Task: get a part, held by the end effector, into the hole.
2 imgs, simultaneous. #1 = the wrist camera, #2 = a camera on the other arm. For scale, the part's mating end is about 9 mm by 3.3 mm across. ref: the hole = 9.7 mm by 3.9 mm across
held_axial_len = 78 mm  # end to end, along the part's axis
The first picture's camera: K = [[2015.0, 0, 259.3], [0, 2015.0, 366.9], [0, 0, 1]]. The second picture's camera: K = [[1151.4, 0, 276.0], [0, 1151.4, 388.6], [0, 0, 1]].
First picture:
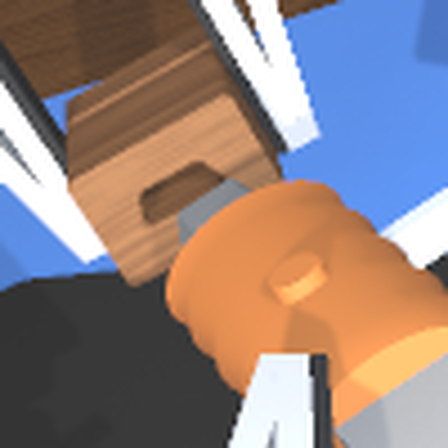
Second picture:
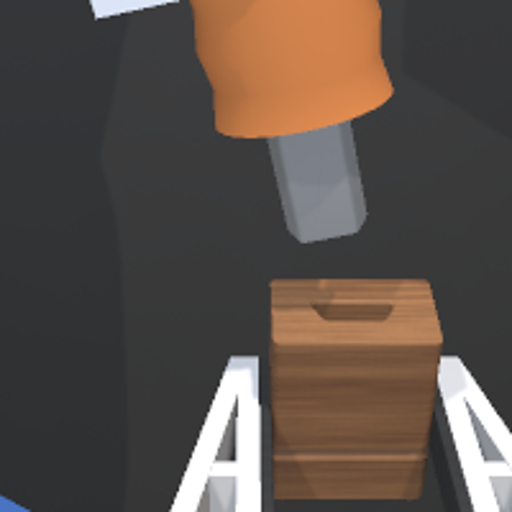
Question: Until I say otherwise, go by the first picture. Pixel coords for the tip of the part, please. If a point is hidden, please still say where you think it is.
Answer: (211, 208)

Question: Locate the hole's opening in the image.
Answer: (179, 193)

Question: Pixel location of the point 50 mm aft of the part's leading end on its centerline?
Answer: (393, 398)

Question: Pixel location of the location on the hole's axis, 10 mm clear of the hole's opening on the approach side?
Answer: (185, 231)

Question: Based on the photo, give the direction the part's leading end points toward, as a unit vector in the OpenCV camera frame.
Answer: [-0.30, -0.36, 0.88]

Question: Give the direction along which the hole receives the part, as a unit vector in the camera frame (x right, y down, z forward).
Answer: [-0.10, -0.46, 0.88]

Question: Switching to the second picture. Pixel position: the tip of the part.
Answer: (328, 231)

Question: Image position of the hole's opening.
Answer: (354, 310)

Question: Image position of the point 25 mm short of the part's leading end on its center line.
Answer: (284, 13)

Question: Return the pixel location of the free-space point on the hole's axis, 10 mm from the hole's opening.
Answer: (359, 237)

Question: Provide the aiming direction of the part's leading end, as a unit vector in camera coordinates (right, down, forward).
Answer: [0.20, 0.78, 0.60]

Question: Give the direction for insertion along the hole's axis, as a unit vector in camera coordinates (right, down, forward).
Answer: [-0.02, 0.79, 0.62]

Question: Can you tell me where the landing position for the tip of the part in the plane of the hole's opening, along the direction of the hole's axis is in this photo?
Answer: (324, 317)

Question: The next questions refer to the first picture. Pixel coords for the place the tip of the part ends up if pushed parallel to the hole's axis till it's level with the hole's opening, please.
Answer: (202, 164)

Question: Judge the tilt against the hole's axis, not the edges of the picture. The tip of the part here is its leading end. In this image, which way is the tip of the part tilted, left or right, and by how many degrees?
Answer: Left, 12 degrees

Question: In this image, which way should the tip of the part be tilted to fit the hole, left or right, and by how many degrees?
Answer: Right, 12 degrees

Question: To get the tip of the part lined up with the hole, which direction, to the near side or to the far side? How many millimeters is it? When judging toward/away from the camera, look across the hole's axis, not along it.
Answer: far side, 2.7 mm

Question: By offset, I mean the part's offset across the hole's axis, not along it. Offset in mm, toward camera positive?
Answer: 2.7 mm

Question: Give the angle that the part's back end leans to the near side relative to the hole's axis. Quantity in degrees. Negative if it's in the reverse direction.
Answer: 3

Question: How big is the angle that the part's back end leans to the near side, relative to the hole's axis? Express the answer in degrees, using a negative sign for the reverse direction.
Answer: 3
